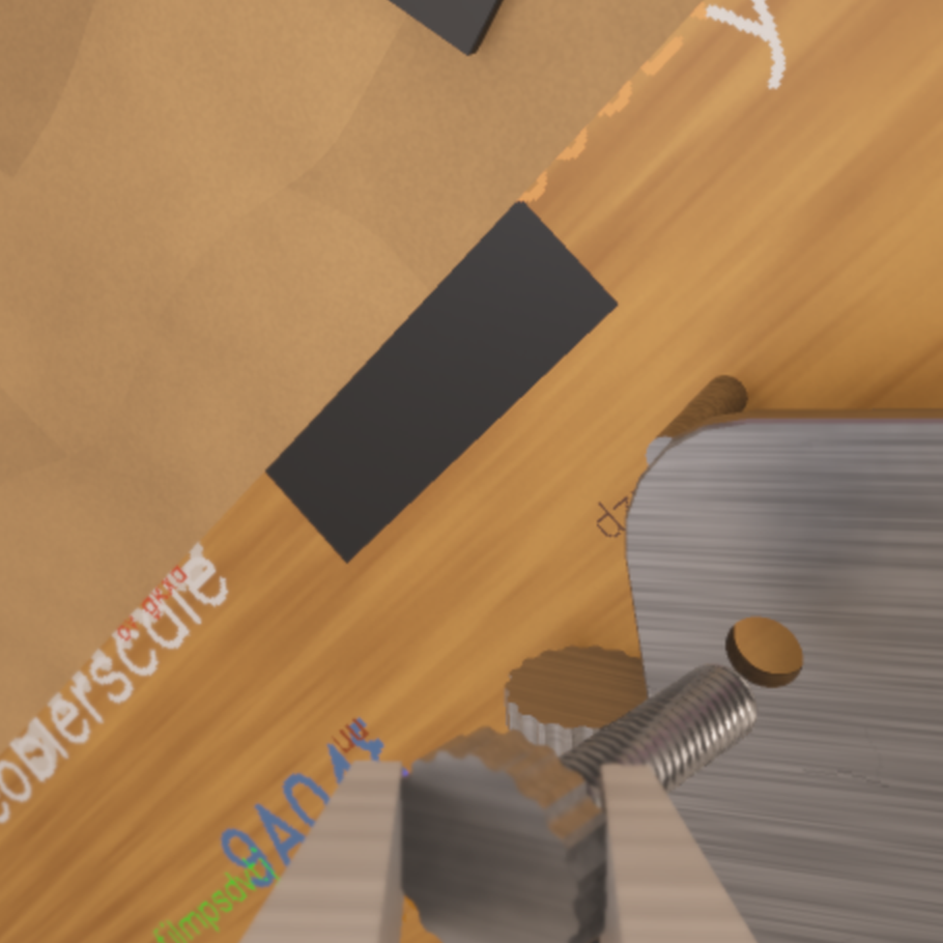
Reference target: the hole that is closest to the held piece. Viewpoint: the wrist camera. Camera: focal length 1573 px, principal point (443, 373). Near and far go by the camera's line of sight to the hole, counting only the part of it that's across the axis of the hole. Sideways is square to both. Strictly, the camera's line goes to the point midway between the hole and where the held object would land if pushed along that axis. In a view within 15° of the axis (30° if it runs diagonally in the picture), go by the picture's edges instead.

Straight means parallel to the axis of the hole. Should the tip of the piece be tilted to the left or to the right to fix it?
The tip should be tilted to the left.

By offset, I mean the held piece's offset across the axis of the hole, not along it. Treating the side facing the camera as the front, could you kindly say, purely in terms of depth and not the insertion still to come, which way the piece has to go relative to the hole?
Toward the back
